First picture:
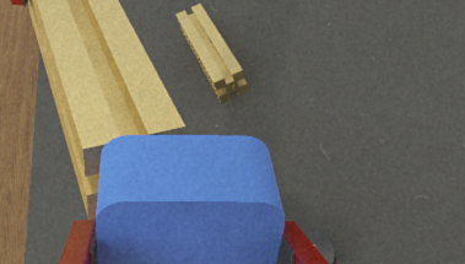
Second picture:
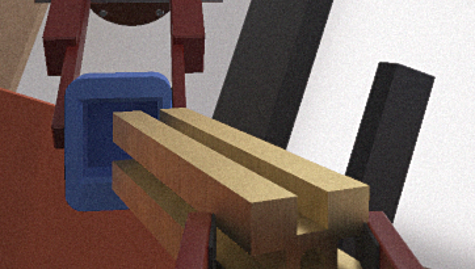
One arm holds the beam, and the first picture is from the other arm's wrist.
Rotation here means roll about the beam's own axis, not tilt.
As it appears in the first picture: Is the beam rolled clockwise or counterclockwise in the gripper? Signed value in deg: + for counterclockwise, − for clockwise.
0
